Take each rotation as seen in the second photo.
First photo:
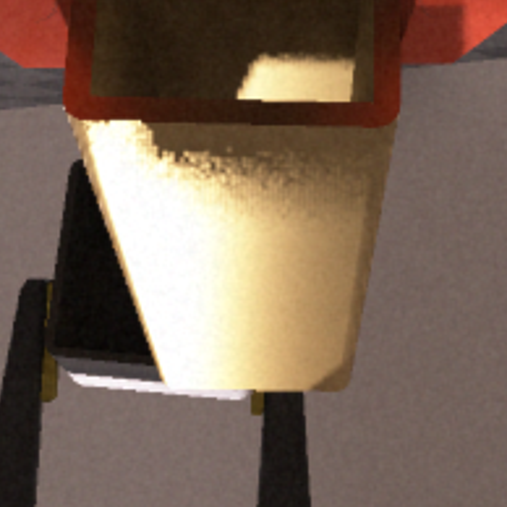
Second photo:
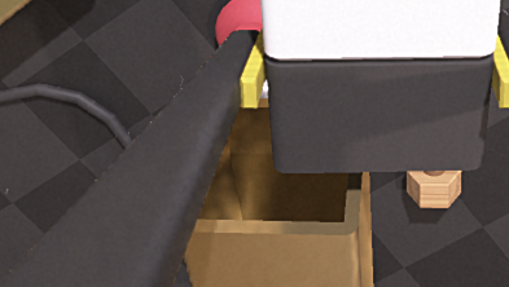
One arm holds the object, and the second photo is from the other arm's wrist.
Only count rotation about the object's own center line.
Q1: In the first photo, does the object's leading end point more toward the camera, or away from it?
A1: Away

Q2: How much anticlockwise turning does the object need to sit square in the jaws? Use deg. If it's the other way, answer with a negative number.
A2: -3

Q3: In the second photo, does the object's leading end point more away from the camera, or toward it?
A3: Toward
